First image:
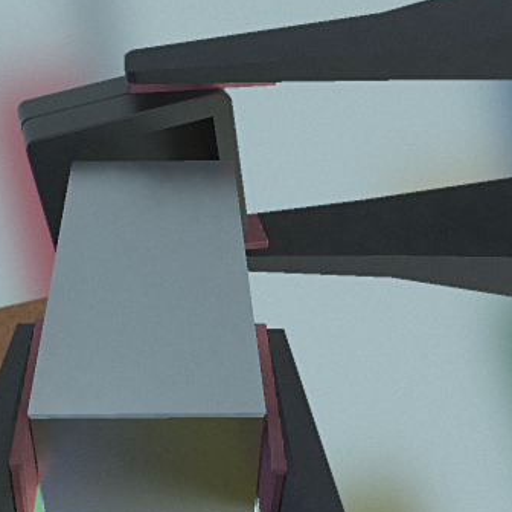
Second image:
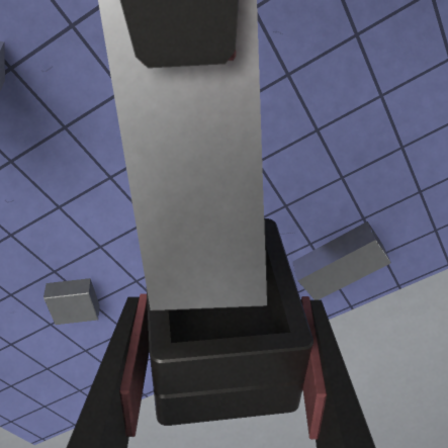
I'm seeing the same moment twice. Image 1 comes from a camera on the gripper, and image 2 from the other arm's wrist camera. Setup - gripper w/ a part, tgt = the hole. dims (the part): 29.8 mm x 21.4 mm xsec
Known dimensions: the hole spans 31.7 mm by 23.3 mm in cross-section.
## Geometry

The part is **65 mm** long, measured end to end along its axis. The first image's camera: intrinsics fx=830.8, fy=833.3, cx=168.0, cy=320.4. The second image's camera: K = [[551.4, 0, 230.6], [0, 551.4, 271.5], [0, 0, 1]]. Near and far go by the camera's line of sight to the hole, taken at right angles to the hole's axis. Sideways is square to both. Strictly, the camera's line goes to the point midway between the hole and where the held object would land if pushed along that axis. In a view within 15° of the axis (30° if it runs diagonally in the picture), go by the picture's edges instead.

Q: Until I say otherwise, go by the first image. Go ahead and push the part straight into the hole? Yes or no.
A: No. Tilt the part's back end 14° right, pivoting on its tip. Turn it 9° counterclockwise, as seen from its back end. Move the part 0.0021 m towards the camera. Then guide it straight in.
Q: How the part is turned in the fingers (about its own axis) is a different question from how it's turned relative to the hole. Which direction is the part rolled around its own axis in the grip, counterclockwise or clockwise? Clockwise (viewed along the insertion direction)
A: Counterclockwise
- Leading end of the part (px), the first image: (153, 209)
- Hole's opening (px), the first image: (144, 191)
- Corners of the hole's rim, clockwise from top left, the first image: (50, 157), (213, 116), (228, 222), (79, 263)
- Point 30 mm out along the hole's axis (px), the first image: (179, 265)
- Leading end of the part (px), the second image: (212, 267)
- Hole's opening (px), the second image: (221, 279)
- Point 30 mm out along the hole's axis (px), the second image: (225, 158)
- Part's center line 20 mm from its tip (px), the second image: (203, 176)
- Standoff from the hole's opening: 0.0044 m
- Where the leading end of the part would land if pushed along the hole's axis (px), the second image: (211, 282)
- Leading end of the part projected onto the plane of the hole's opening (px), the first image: (149, 200)
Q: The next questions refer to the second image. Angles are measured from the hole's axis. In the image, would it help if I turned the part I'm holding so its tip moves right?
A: No
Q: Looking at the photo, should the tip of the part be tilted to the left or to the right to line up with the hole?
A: To the left.
